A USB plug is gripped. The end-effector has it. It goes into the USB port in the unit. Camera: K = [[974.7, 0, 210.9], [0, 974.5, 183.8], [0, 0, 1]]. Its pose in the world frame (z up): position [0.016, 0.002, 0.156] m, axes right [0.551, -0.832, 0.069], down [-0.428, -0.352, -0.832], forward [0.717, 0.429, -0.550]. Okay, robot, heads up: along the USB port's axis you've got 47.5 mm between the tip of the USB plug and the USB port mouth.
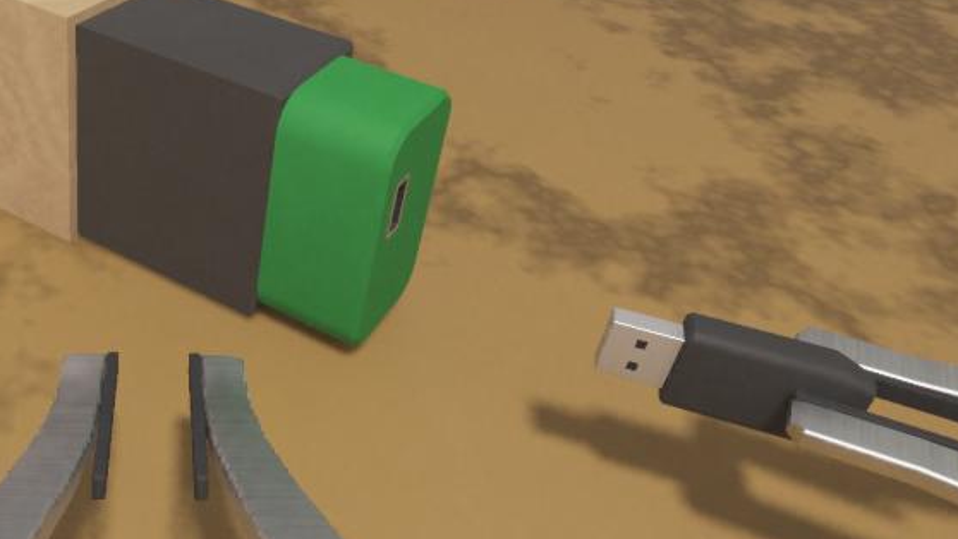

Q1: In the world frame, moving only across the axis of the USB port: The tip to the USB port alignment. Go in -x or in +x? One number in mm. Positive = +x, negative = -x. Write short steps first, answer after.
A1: Move down in the image ≈ -8.7 mm, along [-0.58, 0.00, -0.81]
Move away from the camera ≈ 11.6 mm, along [0.81, 0.00, -0.58]
x: -8.7 × -0.58 + 11.6 × 0.81 = 14.4 mm
Final answer: 14.4

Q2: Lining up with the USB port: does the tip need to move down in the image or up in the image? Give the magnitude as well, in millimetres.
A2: Up, 8.7 mm

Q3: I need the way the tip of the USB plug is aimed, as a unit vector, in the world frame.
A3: [-0.24, 0.97, 0.01]

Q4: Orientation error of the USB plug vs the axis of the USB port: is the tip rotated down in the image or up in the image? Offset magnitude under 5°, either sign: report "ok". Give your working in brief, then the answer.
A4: Tip at [603, 338]
30 mm back along its center line: [782, 387]
If it were straight, that would be at [782, 413]
The difference has a component of 23.3 px up in the image
At about 5.84 px/mm, that's 23.3 / 5.84 = 4.0 mm
Its tail end leans asin(4.0 / 30) = 8° that way, so its tip points down in the image
Final answer: Down

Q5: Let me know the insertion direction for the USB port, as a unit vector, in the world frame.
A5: [0.00, 1.00, 0.00]

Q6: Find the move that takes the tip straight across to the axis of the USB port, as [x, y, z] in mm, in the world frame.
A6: [14.5, 0.0, 0.3]

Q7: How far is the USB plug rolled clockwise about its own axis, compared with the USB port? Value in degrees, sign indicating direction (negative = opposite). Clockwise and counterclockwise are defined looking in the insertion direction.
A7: -1

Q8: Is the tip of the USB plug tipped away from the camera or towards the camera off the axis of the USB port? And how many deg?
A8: Towards, 11°

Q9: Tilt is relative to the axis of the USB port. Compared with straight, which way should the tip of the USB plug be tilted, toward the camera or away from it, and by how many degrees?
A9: Away from the camera, 11°

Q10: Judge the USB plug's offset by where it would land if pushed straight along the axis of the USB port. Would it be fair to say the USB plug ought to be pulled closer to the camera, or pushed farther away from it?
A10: pushed

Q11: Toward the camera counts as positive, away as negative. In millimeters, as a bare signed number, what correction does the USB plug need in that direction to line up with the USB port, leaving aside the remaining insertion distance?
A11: -11.6

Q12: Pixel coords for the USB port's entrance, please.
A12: [397, 206]

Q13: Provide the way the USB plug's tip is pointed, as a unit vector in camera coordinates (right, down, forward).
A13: [-0.94, -0.25, 0.24]

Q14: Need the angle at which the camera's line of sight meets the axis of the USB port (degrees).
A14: 75°

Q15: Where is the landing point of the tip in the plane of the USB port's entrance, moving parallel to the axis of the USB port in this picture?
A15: [367, 239]
